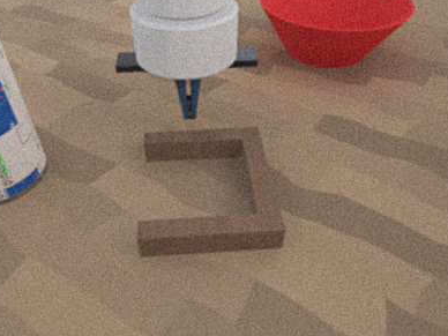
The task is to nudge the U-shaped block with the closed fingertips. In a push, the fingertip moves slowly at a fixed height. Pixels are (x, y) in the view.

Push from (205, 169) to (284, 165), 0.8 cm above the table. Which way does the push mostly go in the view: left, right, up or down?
right

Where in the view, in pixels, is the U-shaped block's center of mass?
(221, 183)

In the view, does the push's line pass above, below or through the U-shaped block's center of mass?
Above it

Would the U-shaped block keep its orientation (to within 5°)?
No.
